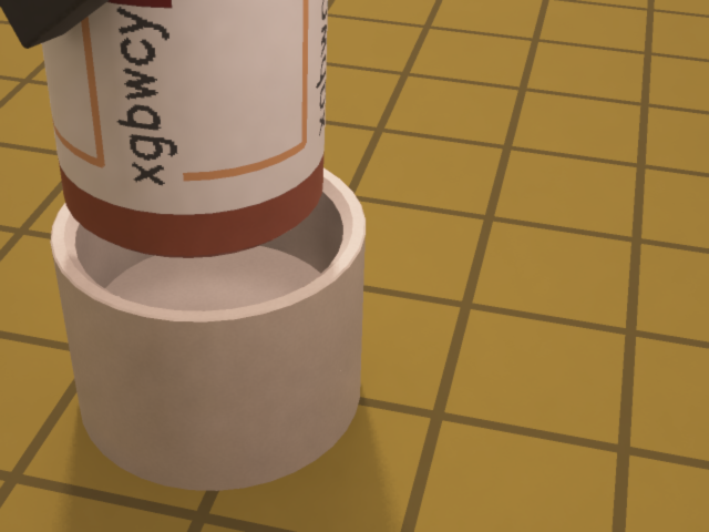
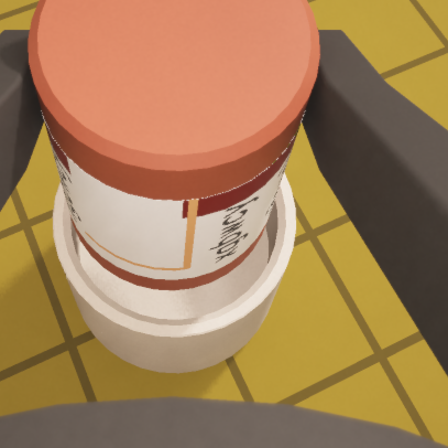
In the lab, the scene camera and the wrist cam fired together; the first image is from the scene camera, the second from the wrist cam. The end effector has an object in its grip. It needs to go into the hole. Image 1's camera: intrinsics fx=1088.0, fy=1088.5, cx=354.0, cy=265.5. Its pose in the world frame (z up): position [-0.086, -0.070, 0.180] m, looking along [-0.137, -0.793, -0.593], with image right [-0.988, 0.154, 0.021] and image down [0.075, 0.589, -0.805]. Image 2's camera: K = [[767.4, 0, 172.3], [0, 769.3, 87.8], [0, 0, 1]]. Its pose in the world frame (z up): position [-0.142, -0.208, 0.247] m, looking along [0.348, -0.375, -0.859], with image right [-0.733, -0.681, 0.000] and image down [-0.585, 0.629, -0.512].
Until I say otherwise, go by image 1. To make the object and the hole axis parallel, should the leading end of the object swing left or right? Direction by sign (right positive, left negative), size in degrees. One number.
1
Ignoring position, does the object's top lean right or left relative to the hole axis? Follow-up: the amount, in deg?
Right, 1°
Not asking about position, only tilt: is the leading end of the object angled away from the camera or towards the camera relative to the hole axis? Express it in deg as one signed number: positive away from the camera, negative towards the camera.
0
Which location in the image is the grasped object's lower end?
(195, 189)
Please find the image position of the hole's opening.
(210, 221)
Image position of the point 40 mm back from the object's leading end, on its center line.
(185, 10)
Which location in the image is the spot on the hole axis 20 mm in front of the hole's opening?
(204, 140)
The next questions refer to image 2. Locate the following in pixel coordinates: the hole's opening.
(174, 211)
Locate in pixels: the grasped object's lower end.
(169, 192)
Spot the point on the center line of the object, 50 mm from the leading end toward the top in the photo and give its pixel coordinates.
(172, 100)
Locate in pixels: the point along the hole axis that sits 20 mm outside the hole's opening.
(174, 182)
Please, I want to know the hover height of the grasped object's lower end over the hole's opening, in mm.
7.8 mm
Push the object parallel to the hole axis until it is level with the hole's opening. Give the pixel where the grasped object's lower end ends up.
(169, 203)
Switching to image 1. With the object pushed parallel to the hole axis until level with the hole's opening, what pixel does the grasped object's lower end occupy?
(198, 220)
